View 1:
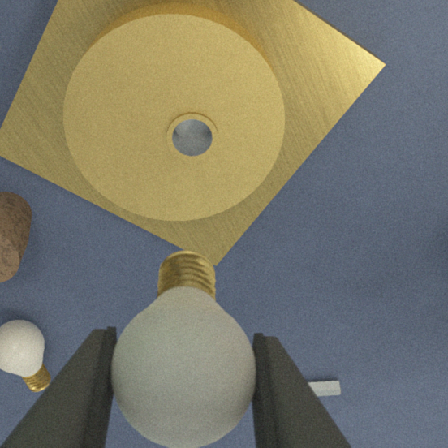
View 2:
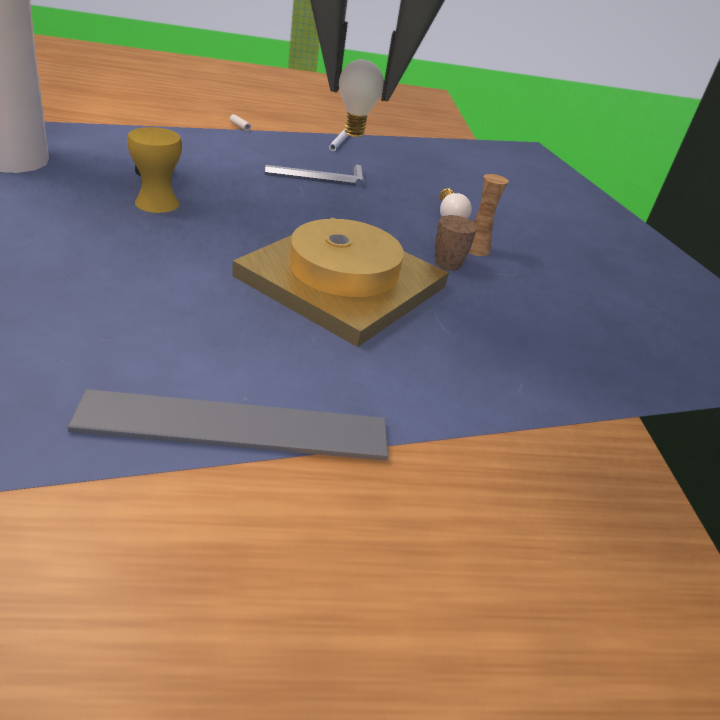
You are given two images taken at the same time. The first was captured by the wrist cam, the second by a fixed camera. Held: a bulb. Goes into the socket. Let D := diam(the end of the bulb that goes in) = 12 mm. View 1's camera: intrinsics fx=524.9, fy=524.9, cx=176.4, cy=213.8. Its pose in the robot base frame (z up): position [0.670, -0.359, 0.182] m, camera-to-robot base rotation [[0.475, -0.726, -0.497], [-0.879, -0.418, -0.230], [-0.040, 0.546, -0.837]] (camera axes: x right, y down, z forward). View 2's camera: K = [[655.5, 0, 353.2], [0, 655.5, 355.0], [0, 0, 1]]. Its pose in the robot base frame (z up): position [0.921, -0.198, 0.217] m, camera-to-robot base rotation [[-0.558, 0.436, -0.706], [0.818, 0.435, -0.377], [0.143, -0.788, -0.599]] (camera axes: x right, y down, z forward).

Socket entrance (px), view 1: x=192, y=138
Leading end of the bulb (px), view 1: x=187, y=270
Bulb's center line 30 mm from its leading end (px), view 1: x=182, y=386
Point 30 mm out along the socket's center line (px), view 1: x=190, y=185
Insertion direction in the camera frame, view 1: [0.04, -0.55, 0.84]
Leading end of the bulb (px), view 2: x=354, y=133
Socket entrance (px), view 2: x=339, y=239
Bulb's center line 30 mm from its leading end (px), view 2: x=362, y=77
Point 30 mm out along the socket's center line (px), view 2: x=345, y=194
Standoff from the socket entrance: 0.066 m
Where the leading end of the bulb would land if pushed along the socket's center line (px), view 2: x=339, y=239
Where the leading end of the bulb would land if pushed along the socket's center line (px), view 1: x=192, y=138
